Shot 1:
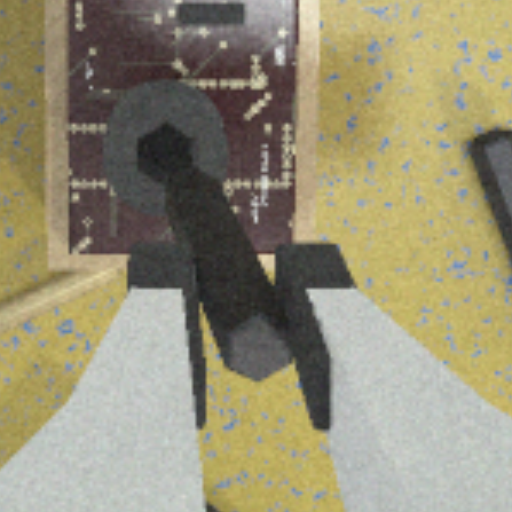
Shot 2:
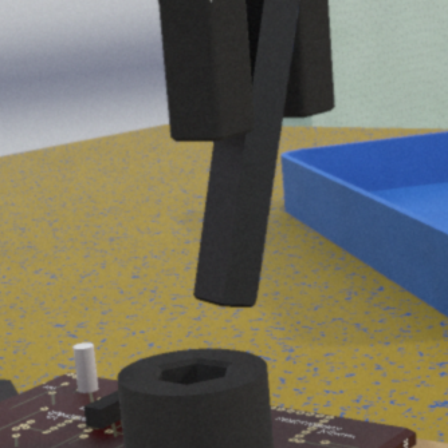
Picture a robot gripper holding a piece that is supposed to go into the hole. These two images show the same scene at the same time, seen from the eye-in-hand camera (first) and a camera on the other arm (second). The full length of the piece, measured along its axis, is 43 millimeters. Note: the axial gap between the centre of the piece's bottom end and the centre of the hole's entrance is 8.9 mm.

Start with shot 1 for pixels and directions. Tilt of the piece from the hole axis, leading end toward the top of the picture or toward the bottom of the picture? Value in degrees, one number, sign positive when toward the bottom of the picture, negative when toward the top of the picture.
-9
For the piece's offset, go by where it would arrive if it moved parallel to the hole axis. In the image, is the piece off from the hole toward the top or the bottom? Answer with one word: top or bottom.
bottom
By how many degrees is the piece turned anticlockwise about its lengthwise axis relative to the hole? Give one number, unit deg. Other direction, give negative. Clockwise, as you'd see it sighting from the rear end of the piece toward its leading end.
0
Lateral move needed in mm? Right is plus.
-3.7 mm
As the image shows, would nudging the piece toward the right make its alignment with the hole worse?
Yes
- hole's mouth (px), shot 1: [165, 156]
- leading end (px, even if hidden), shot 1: [191, 194]
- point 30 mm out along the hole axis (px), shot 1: [169, 212]
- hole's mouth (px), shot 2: [191, 370]
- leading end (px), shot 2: [225, 300]
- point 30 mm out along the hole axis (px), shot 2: [170, 143]
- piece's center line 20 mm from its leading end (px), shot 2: [246, 147]
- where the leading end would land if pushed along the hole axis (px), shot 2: [230, 365]
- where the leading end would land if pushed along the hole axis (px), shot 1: [189, 178]
